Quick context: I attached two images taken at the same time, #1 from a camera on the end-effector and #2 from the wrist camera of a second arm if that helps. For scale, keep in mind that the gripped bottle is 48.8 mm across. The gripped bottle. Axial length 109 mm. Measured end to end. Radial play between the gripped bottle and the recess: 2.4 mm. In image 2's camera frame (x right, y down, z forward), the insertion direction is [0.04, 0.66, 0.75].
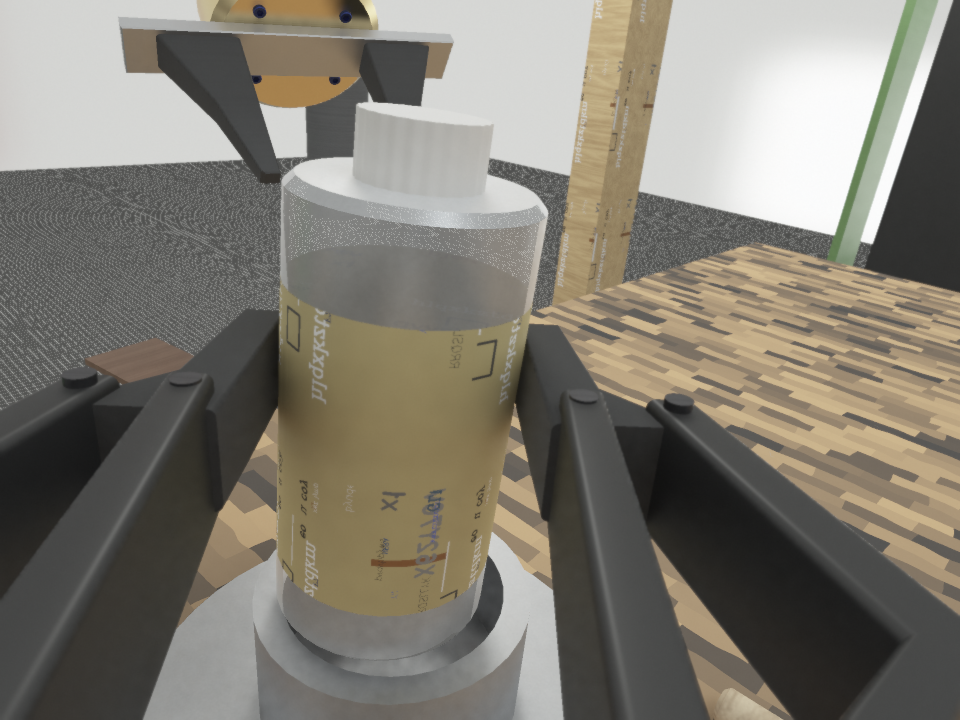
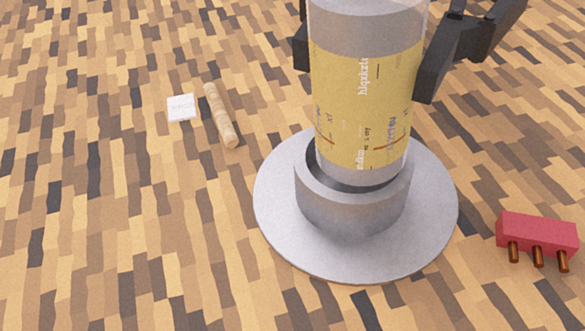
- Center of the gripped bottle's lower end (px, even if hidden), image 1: [380, 584]
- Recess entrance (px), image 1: [395, 585]
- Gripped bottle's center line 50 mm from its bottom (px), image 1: [397, 404]
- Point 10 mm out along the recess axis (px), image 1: [397, 553]
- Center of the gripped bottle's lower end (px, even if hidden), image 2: [360, 154]
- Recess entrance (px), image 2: [353, 155]
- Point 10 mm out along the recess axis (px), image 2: [354, 143]
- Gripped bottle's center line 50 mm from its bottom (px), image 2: [363, 80]
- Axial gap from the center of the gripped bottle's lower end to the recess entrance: 1.2 mm
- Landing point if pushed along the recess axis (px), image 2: [360, 156]
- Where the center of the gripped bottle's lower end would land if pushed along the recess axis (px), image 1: [380, 587]

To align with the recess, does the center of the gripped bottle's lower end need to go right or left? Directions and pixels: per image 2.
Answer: Left

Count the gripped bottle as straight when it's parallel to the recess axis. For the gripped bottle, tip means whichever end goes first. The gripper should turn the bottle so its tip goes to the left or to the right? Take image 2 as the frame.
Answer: So the tip goes to the left.

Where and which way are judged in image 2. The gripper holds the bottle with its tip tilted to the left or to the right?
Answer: The tip is tilted to the right.

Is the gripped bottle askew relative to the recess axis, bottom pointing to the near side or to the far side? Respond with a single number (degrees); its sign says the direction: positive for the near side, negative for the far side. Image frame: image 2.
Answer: 1

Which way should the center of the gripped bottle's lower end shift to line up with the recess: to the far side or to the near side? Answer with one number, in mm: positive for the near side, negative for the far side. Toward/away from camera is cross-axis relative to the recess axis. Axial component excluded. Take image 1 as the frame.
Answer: -0.9

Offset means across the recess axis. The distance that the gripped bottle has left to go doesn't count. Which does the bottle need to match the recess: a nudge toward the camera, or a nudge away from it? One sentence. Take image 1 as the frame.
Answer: It needs a nudge away from the camera.
